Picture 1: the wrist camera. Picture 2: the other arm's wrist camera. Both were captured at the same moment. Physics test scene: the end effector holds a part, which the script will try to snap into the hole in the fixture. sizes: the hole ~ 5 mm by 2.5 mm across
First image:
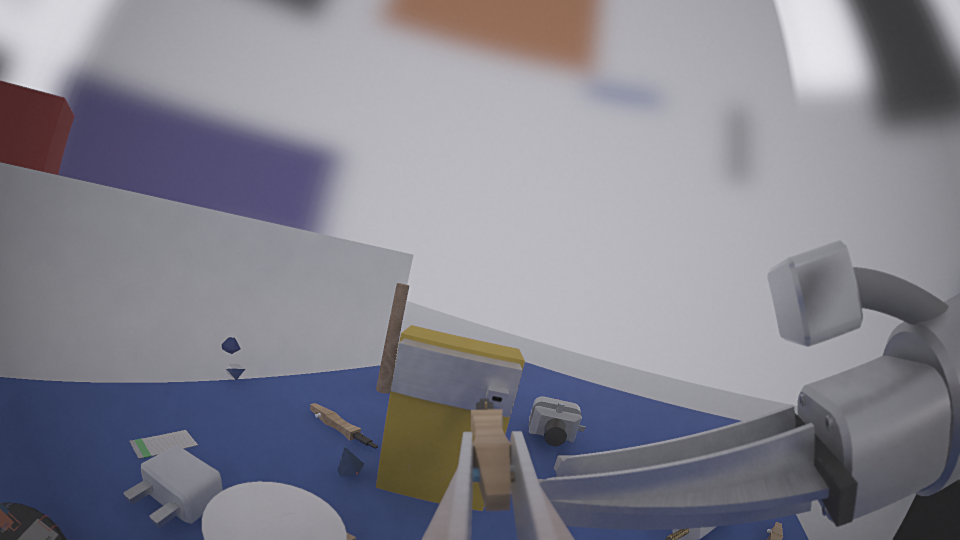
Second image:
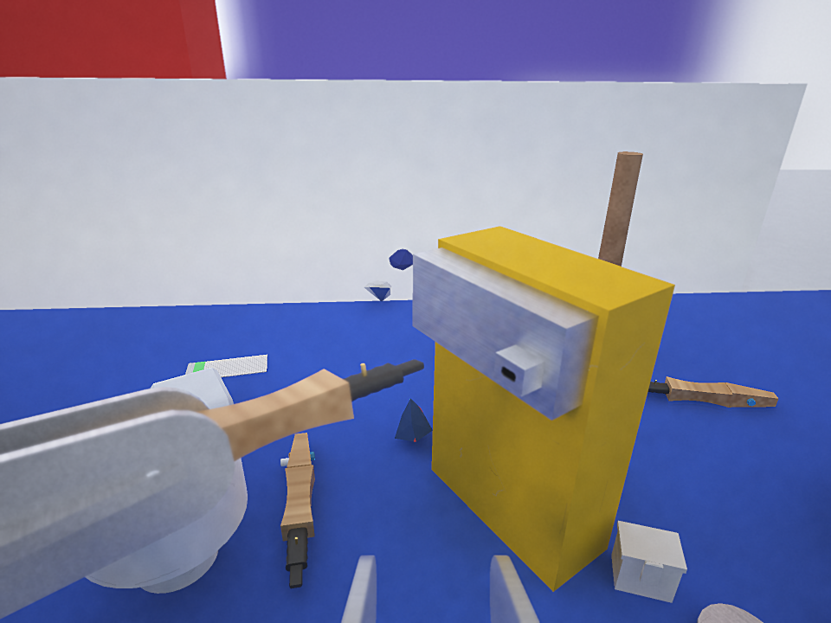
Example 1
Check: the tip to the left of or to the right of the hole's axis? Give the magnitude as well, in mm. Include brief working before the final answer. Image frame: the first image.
Tip at (484, 400), hole at (497, 399)
Gap along the axis ≈ 23.5 mm
Pushed straight in, it lands at (483, 383)
Its miss has a component of 12.2 px to the left
Scale that way ≈ 1.92 px/mm
Offset = 12.2 / 1.92 = 6.4 mm
Final answer: Left, 6.4 mm
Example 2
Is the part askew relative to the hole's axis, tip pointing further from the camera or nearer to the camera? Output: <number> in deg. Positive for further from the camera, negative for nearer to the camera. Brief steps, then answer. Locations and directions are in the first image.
Tip at (484, 400)
50 mm back along its center line: (491, 451)
If it were straight, that would be at (485, 454)
The difference has a component of 2.4 px nearer to the camera
At about 2.6 px/mm, that's 2.4 / 2.6 = 0.9 mm
Its back end leans asin(0.9 / 50) = 1° that way, so its tip points further from the camera
Final answer: 1
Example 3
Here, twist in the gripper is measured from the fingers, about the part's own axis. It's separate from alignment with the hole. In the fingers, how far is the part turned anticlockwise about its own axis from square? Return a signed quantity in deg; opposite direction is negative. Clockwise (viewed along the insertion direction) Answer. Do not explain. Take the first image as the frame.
0
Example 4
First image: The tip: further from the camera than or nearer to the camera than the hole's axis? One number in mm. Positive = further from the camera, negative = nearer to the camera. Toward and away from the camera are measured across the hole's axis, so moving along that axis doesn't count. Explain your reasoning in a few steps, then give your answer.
The first image: tip at (484, 400), hole at (497, 399)
The second image: tip at (419, 363), hole at (508, 374)
Let g be the gap along the axis, d the offset away from the first image's camera, and s the offset to the right in the first image
s ≈ -6.3 mm
In the first image it looks -0.4 mm out along the axis: 0.36 g + 0.93 d + 0.04 s = -0.4
In the second image it looks 19.4 mm out along the axis: 0.78 g + 0.27 d - 0.56 s = 19.4
Solving: g = 23.6 mm, d = -9.3 mm
Final answer: -9.3
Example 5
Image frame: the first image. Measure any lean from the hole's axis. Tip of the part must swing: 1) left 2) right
2
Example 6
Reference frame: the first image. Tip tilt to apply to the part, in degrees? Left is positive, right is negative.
-2°
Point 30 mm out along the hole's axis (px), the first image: (500, 422)
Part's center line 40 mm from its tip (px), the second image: (267, 418)
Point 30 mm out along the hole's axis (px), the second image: (418, 412)
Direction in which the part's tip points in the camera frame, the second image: [0.80, -0.23, 0.55]
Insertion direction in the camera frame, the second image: [0.82, -0.24, 0.52]
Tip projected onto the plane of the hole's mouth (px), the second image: (488, 338)
